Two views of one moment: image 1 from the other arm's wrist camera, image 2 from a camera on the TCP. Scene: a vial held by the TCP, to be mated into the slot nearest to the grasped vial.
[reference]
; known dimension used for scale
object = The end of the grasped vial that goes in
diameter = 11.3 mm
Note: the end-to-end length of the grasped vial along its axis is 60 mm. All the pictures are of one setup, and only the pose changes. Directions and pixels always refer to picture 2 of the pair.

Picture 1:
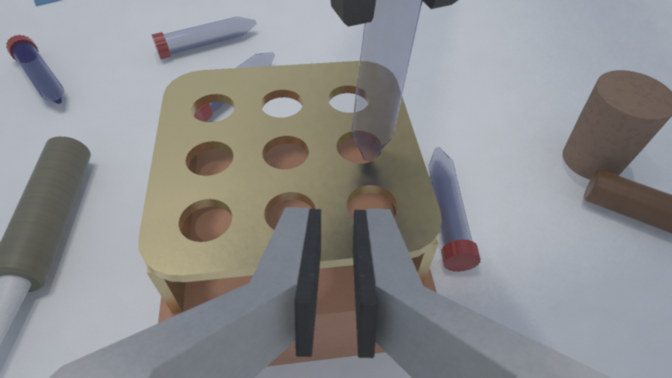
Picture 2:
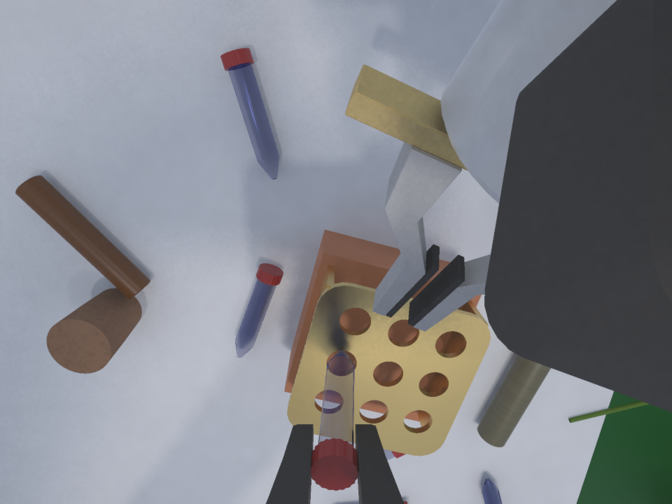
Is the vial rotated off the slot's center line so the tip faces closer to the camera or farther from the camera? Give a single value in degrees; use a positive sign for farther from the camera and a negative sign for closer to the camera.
-1

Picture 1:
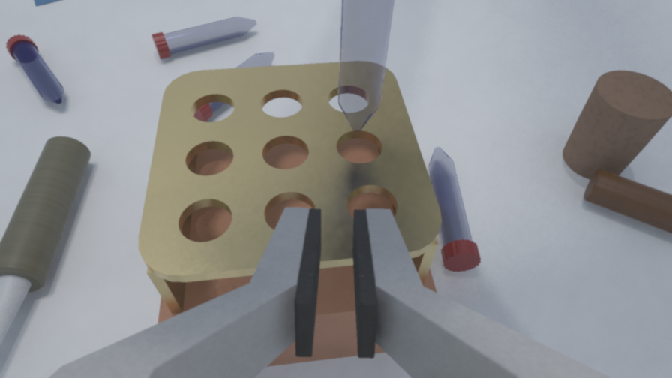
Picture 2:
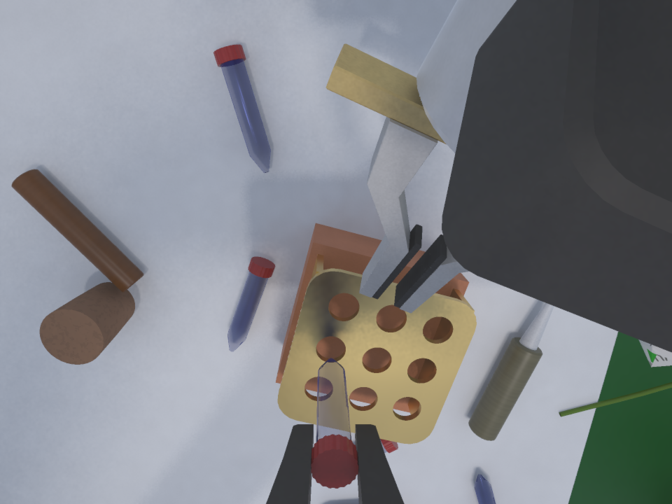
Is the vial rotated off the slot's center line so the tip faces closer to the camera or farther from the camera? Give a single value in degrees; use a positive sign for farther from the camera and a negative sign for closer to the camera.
2
